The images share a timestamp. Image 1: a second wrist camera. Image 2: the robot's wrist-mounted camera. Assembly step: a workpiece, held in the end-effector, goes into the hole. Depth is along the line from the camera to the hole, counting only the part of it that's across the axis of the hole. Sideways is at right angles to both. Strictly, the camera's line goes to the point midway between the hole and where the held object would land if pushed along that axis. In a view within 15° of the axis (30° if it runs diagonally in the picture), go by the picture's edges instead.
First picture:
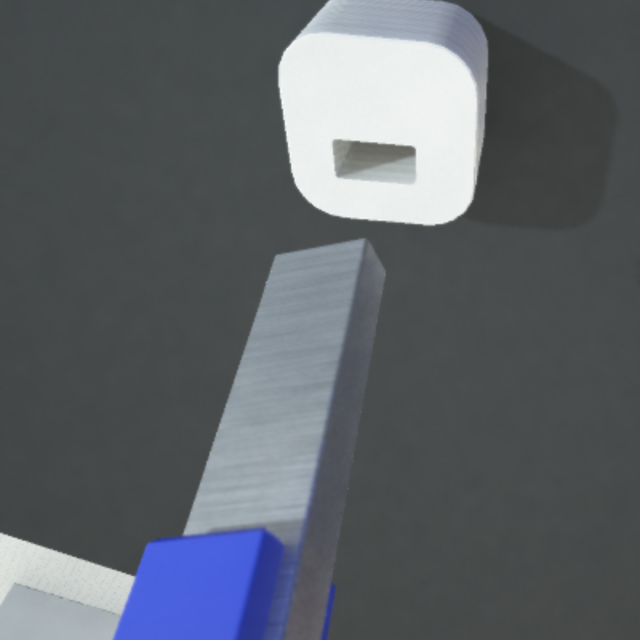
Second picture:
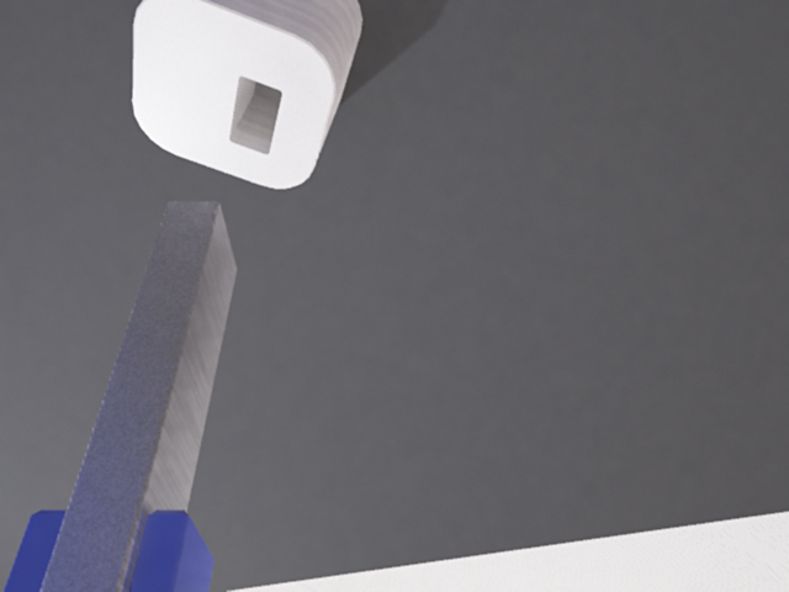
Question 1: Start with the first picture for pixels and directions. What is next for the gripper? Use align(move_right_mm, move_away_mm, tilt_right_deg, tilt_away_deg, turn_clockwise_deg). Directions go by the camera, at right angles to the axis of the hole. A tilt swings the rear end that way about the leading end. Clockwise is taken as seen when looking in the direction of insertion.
align(0.2, -1.9, -6, -7, 18)
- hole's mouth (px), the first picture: [374, 162]
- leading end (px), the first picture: [332, 260]
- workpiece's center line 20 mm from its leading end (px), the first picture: [311, 344]
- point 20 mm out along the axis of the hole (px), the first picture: [355, 208]
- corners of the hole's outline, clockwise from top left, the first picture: [331, 138], [415, 146], [416, 185], [335, 178]
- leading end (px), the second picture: [205, 234]
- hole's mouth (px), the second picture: [254, 117]
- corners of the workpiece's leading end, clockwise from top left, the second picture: [173, 201], [216, 201], [233, 264], [194, 264]
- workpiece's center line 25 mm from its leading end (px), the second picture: [177, 340]
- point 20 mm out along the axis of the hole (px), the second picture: [225, 174]
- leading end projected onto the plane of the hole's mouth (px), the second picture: [261, 123]
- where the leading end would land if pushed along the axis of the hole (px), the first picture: [371, 168]
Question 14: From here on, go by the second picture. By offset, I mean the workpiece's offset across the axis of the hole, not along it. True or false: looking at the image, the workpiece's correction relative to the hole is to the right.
False
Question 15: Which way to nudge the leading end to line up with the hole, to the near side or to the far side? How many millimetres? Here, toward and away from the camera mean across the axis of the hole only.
0.6 mm to the near side
